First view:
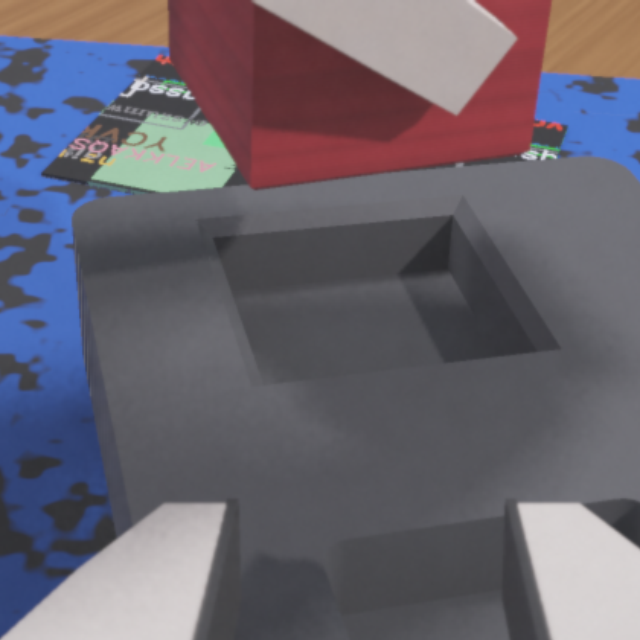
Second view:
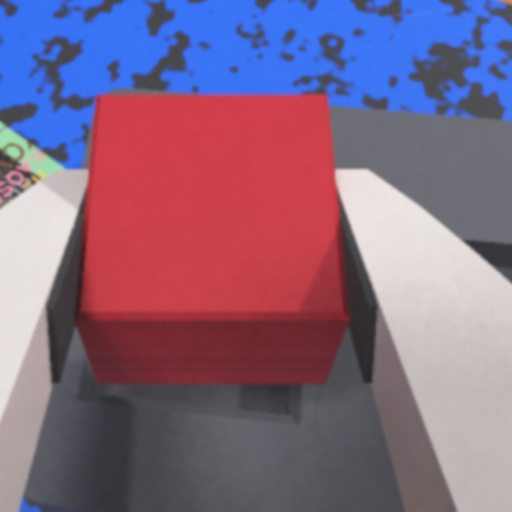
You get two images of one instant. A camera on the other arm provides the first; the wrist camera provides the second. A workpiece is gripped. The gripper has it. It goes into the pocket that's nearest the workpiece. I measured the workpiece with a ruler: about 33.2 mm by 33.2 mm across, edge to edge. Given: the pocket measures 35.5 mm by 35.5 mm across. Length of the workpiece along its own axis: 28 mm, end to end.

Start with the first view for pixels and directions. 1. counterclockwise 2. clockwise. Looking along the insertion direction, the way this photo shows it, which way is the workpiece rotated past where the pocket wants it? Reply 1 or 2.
1

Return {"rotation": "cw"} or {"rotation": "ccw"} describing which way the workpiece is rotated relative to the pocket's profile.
{"rotation": "ccw"}
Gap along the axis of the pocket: 26.7 mm

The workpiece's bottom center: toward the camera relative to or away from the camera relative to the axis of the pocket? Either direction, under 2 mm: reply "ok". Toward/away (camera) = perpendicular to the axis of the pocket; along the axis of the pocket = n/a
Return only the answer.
Toward
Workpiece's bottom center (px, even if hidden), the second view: x=211, y=278
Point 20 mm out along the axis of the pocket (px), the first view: x=376, y=145
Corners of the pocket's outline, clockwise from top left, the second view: x=123, y=210, x=299, y=227, x=289, y=412, x=89, y=390
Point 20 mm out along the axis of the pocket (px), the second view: x=198, y=261
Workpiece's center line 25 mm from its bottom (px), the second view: x=211, y=204
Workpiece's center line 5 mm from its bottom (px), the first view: x=344, y=70
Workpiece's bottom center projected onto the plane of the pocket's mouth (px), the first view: x=333, y=297
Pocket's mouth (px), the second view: x=200, y=304
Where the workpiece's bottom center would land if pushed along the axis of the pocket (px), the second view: x=212, y=334

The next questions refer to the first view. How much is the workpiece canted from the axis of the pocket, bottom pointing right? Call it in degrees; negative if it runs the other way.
-1
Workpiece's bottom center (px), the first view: x=341, y=109

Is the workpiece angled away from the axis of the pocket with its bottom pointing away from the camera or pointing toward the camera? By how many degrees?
0 deg
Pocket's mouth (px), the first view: x=368, y=280
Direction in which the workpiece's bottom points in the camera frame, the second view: [0.00, 0.58, 0.81]

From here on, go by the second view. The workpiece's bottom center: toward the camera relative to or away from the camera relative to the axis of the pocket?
Toward

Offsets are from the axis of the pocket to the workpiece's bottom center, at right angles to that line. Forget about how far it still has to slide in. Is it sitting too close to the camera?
Yes
